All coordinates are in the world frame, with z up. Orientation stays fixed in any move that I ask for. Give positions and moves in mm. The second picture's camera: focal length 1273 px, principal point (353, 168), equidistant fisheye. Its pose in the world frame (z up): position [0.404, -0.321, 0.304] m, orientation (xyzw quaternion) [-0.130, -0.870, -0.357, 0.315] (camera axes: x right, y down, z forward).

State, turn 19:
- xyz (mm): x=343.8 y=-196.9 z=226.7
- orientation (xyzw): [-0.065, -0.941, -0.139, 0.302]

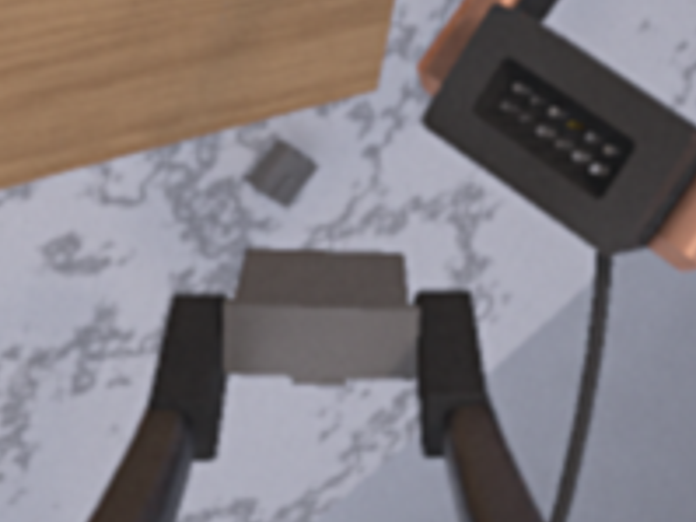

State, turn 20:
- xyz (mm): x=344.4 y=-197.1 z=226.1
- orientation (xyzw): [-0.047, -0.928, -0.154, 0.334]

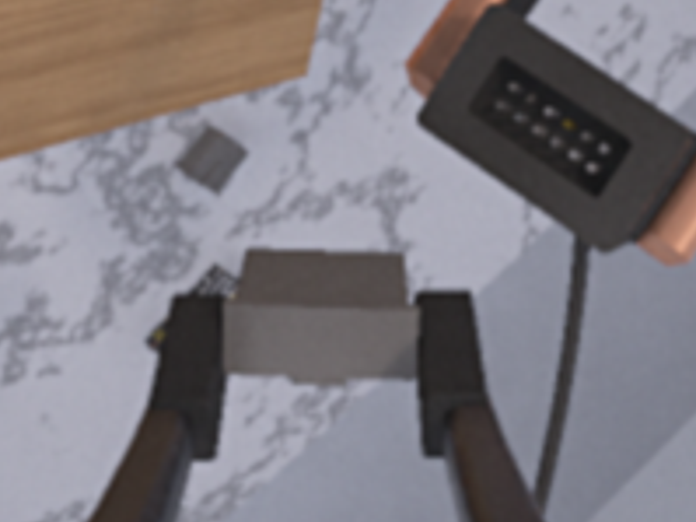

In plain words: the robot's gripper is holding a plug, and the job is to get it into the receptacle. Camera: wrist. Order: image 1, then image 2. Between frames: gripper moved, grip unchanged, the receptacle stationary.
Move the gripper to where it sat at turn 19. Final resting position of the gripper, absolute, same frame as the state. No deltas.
x=343.8 y=-196.9 z=226.7
